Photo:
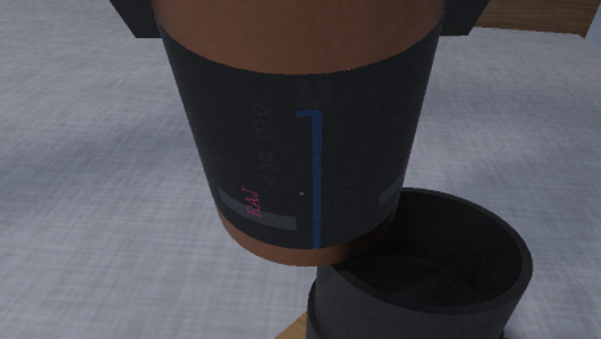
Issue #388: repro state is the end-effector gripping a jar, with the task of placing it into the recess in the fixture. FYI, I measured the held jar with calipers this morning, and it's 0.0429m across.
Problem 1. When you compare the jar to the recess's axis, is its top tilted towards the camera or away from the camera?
towards
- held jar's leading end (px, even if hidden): (307, 197)
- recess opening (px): (423, 239)
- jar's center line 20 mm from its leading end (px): (304, 125)
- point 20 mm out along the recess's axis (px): (445, 163)
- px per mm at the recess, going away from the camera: 2.3
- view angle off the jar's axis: 43 degrees
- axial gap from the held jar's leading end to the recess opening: 8.2 mm
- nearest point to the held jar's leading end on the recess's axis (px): (432, 211)
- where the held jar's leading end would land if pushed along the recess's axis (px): (306, 226)
